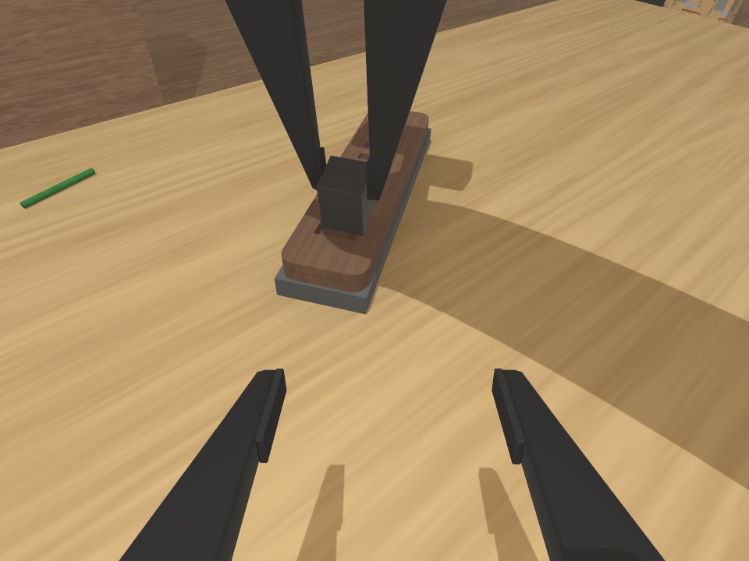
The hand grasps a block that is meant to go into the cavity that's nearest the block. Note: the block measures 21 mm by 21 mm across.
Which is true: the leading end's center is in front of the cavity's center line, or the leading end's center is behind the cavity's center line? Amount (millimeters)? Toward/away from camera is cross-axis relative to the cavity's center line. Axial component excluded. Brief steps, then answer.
Leading end at (349, 216), cavity at (340, 224)
Gap along the axis ≈ 6.3 mm
Pushed straight in, it lands at (349, 226)
Its miss has a component of 2.0 px toward the viewer
Scale that way ≈ 1.19 px/mm
Offset = 2.0 / 1.19 = 1.7 mm
So: 1.7 mm in front
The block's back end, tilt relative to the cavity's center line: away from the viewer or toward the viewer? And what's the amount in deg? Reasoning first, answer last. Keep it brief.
If it were straight, the block would be seen about 53° from end-on
It's seen about 40° from end-on
Its back end leans 53 - 40 = 13° toward the viewer, so its leading end points away from the viewer
So: 13 degrees toward
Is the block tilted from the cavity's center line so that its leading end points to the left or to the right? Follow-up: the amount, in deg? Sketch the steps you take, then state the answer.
Leading end at (349, 216)
20 mm back along its center line: (346, 188)
If it were straight, that would be at (349, 182)
The difference has a component of 2.5 px to the left
At about 2.11 px/mm, that's 2.5 / 2.11 = 1.2 mm
Its back end leans asin(1.2 / 20) = 3° that way, so its leading end points to the right
So: 3 degrees right
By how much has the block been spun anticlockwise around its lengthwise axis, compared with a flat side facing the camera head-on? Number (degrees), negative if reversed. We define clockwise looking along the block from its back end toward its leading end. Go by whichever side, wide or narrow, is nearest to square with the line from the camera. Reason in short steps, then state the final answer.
Across its leading end, its midline runs from (330, 212) to (368, 220)
Square to the camera, that would run from (329, 218) to (368, 214)
So it's rolled about 20° clockwise
So: -20
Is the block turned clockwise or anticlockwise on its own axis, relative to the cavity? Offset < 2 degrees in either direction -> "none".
none
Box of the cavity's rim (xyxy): [313, 208, 366, 241]
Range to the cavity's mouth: 24.9 cm
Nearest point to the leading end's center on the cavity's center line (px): (340, 214)
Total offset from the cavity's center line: 4.8 mm
